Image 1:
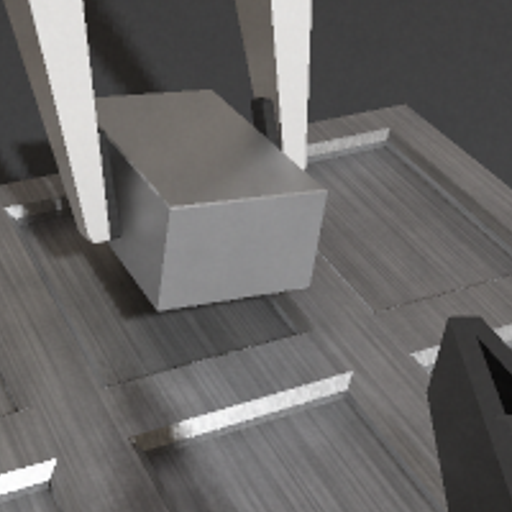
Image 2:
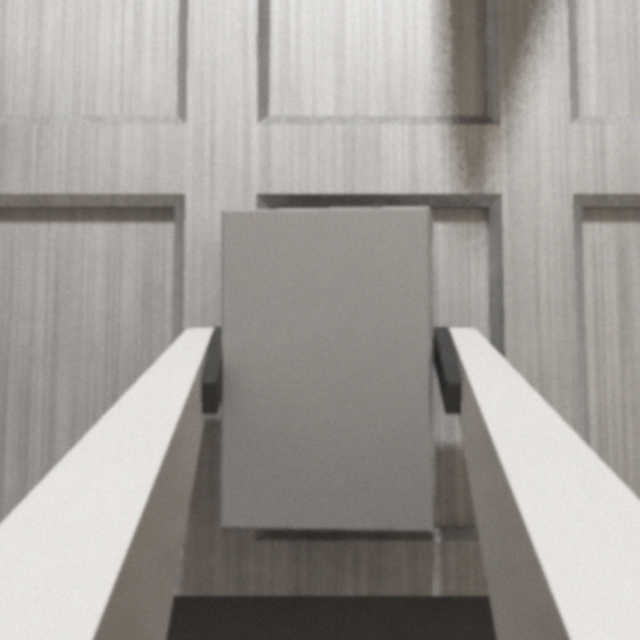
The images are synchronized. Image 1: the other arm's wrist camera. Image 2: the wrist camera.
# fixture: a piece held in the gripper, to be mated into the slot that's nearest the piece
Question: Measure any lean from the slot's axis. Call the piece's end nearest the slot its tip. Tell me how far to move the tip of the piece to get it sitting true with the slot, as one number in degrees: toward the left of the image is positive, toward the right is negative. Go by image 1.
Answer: -4°
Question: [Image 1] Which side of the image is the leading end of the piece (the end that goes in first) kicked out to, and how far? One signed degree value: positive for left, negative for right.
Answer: 4°
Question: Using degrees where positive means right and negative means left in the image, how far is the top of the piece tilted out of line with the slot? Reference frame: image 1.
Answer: 4°
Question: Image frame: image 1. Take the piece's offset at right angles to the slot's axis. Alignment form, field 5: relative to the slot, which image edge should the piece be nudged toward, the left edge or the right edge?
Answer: Left edge
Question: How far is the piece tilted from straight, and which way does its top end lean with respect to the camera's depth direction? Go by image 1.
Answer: 6 degrees, top end away from the camera
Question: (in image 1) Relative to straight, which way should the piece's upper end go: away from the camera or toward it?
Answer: Its upper end should go toward the camera.
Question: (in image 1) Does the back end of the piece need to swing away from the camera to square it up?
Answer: No
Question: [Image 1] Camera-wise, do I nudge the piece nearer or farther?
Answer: nearer
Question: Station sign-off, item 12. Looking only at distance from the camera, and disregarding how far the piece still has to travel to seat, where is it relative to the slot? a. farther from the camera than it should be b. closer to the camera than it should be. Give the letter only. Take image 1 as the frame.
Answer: a
